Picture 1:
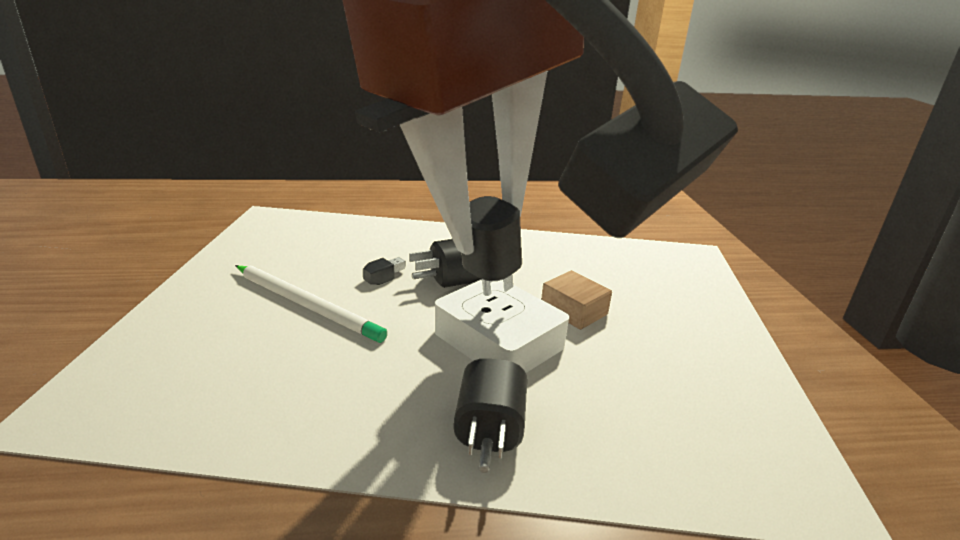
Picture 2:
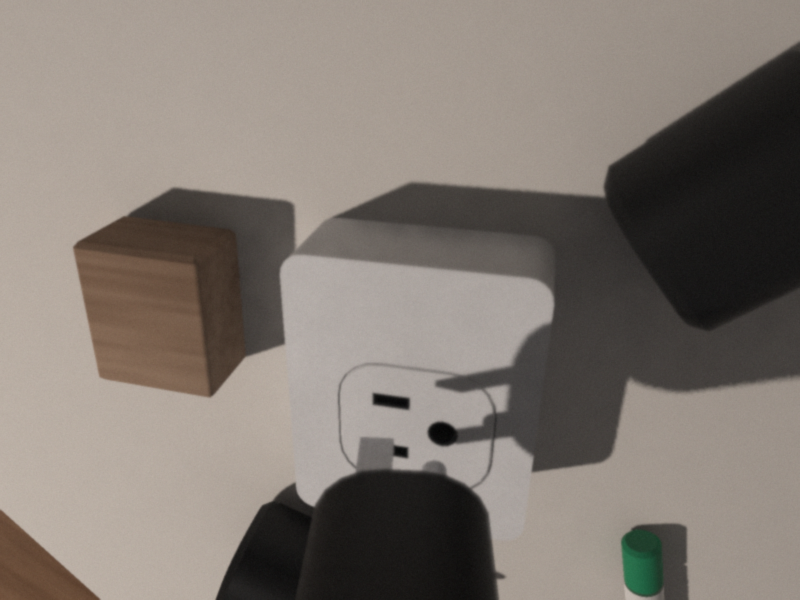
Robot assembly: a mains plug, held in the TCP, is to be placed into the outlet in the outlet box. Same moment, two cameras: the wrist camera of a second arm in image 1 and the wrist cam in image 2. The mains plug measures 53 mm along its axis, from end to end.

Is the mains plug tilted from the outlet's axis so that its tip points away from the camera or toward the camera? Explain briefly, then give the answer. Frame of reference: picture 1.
If it were straight, the mains plug would be seen about 59° from end-on
It's seen about 51° from end-on
Its back end leans 59 - 51 = 8° toward the camera, so its tip points away from the camera
So: away
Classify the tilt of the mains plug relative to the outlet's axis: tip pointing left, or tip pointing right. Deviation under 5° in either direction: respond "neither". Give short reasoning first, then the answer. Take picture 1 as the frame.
Tip at [494, 289]
50 mm back along its center line: [488, 215]
If it were straight, that would be at [500, 209]
The difference has a component of 11.7 px left
At about 1.89 px/mm, that's 11.7 / 1.89 = 6.2 mm
Its back end leans asin(6.2 / 50) = 7° that way, so its tip points right
So: right
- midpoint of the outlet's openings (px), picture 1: [493, 306]
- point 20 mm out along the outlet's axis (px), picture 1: [495, 276]
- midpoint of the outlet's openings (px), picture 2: [414, 429]
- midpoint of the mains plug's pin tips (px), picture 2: [403, 467]
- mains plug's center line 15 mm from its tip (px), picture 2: [400, 526]
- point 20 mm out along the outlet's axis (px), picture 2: [392, 497]
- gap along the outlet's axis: 11.9 mm
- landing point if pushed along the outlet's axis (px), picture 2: [415, 429]
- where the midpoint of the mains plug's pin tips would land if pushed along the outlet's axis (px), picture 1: [493, 306]
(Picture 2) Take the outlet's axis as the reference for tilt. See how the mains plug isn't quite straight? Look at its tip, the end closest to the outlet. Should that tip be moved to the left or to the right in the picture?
Right
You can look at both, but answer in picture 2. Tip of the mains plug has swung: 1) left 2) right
1
